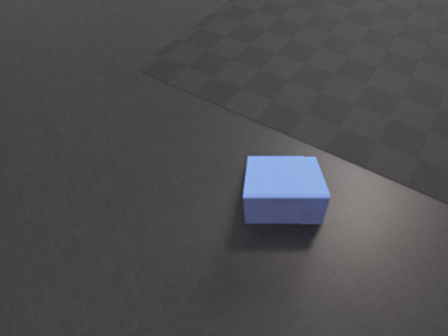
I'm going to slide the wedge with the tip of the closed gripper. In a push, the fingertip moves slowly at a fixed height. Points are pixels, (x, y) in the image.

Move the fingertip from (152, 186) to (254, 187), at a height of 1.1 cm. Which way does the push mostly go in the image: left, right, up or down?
right

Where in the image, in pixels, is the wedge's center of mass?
(283, 188)

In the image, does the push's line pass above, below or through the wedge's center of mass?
Through it

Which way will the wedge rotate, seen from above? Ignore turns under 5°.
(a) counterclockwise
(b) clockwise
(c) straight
c
